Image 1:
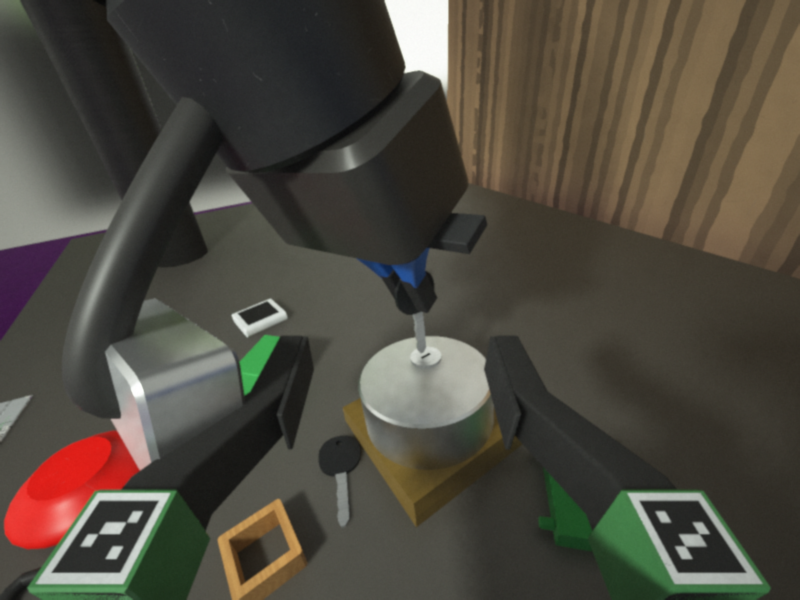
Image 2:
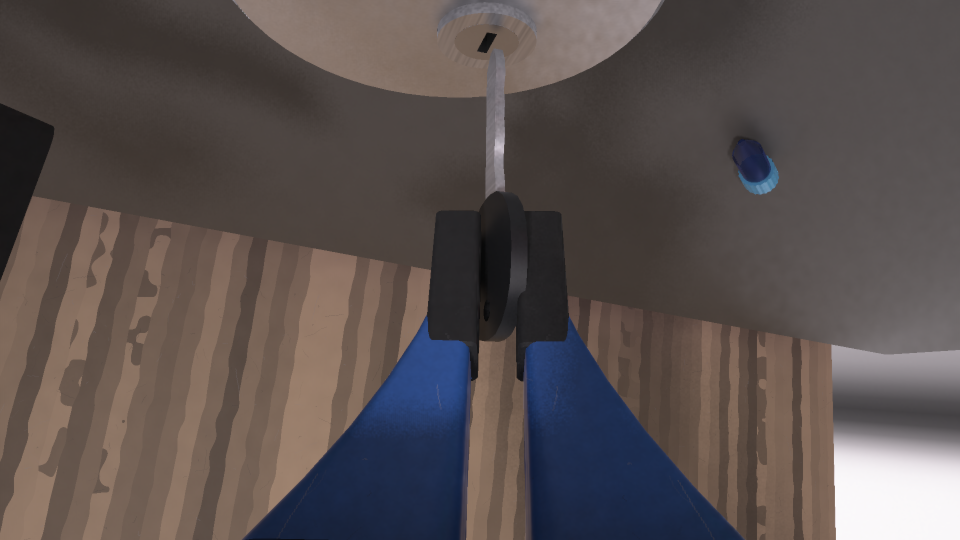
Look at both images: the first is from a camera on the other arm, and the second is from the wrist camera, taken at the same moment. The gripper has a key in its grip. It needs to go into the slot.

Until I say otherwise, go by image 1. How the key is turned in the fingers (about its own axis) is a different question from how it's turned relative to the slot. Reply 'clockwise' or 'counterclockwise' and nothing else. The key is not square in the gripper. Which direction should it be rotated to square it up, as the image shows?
counterclockwise
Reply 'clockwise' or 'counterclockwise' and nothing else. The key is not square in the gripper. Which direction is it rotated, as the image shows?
clockwise
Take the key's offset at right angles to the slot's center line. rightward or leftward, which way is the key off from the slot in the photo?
leftward
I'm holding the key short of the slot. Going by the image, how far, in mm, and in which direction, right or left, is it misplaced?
2 mm, left
